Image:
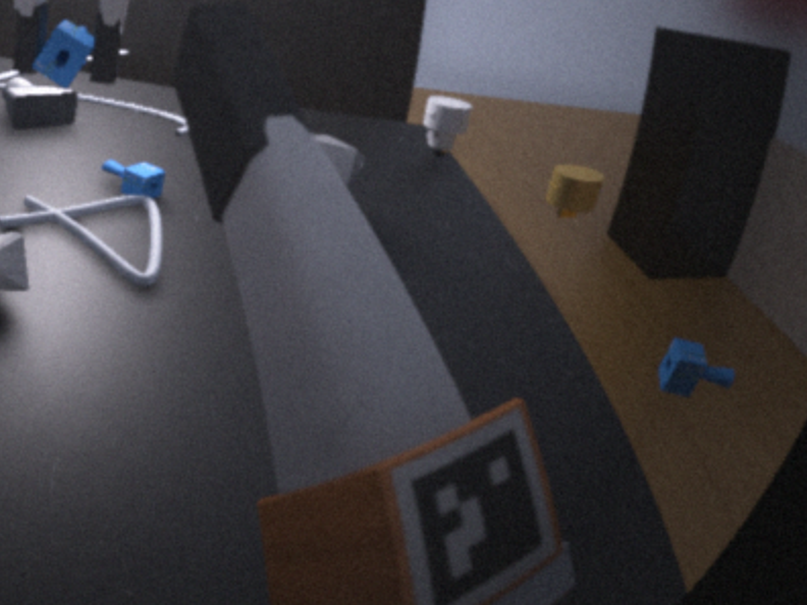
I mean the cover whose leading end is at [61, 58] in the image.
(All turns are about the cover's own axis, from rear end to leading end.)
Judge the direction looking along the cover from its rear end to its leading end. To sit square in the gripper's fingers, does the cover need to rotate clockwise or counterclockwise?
Clockwise
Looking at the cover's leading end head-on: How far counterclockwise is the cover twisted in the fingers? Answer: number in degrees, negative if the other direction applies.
-26
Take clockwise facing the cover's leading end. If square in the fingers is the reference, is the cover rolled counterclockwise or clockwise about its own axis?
Clockwise
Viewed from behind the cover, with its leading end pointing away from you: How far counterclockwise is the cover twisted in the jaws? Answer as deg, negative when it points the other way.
26
